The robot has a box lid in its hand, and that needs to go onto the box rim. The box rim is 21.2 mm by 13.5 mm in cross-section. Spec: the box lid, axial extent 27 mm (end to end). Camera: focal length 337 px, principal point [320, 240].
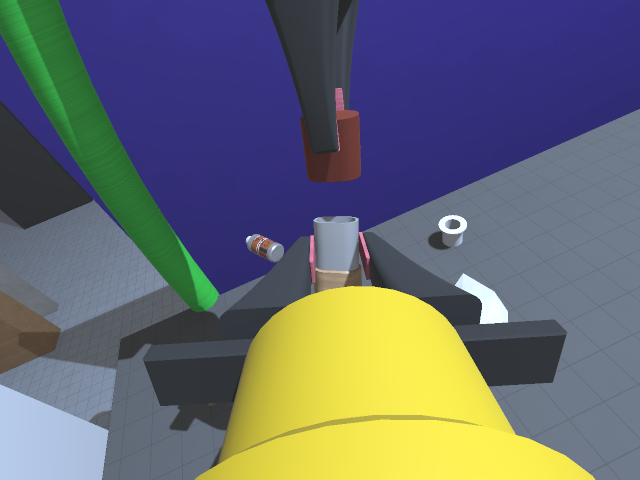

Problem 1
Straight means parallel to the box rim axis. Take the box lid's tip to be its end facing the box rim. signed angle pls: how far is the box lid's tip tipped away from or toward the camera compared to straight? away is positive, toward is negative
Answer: +15°
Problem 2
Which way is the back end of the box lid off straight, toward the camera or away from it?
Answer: Toward the camera, by 15°.
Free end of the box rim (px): [335, 219]
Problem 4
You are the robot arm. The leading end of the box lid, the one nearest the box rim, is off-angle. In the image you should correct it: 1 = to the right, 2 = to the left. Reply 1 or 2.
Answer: 2
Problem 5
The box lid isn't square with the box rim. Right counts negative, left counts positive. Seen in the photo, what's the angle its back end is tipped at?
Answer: 3°
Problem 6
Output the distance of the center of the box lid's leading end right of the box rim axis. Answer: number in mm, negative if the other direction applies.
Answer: -0.2
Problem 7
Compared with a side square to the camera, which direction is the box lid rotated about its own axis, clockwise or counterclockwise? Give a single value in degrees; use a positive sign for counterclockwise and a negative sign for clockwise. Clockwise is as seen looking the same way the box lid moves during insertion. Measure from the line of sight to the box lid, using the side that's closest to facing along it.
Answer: -7
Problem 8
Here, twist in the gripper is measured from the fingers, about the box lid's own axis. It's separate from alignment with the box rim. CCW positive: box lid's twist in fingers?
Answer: +4°
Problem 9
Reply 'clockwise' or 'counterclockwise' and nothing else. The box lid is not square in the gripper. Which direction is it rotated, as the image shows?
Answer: counterclockwise
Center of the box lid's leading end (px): [334, 175]
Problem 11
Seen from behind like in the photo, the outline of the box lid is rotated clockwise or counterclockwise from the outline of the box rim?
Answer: counterclockwise
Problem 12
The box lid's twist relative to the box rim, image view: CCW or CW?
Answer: CCW
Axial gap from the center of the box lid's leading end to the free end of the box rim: 20.3 mm
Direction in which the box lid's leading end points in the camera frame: [0.10, 0.84, 0.53]
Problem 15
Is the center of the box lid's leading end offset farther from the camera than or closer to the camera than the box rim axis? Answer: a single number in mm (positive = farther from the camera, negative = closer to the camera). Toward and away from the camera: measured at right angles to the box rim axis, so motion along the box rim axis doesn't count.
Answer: 4.9
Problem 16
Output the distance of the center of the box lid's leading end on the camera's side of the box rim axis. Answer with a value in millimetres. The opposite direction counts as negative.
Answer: -4.9
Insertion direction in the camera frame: [0.04, 0.96, 0.29]
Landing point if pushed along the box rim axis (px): [335, 217]
